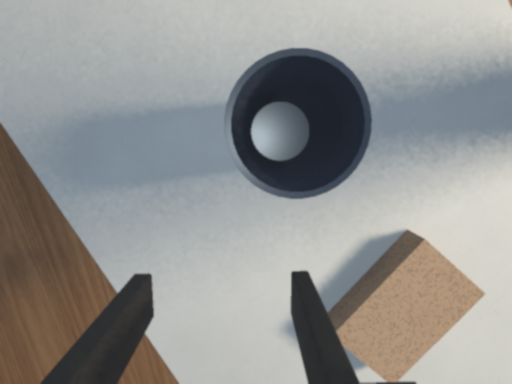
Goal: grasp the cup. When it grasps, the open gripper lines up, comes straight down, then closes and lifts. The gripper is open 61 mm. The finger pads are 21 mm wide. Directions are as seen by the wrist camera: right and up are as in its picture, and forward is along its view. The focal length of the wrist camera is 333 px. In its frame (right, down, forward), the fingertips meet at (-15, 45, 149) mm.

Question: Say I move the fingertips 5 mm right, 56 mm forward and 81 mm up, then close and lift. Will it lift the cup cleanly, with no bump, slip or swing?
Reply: Yes

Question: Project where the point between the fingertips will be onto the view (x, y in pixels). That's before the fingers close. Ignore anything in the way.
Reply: (239, 133)

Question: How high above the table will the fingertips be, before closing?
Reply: 56 mm

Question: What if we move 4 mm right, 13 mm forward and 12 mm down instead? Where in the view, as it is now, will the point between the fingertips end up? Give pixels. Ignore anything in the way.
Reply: (234, 310)

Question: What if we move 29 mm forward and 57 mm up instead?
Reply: (227, 170)

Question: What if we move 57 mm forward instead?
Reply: (231, 265)
